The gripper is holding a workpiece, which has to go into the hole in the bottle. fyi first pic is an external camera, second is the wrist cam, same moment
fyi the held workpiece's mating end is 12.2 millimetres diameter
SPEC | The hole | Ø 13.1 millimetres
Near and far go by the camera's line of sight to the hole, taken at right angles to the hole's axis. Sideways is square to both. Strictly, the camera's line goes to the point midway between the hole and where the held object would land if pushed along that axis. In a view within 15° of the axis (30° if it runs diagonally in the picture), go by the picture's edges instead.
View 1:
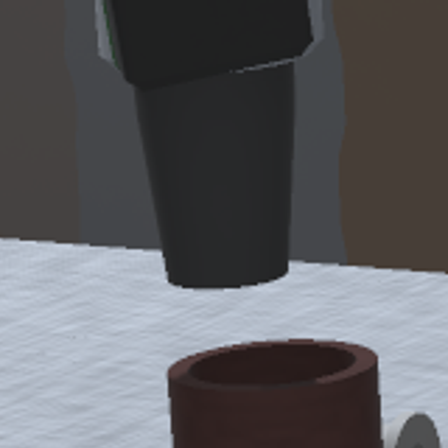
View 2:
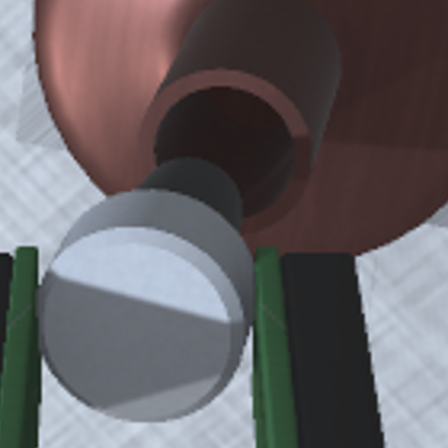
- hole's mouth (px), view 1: (272, 364)
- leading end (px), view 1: (227, 275)
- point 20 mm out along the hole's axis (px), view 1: (254, 107)
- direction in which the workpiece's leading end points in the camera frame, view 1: [0.09, 0.95, 0.30]
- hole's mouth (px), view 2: (224, 153)
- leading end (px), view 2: (190, 206)
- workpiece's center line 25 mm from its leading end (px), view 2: (140, 321)
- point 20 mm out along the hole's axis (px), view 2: (189, 236)
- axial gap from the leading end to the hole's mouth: 6.9 mm
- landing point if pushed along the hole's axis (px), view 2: (202, 179)
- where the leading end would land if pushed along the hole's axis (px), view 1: (234, 362)
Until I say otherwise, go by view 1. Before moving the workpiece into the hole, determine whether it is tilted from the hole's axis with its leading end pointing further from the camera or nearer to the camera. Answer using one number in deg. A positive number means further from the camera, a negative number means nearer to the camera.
0
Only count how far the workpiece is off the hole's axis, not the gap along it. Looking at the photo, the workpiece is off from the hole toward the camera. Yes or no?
No
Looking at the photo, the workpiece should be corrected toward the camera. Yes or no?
Yes
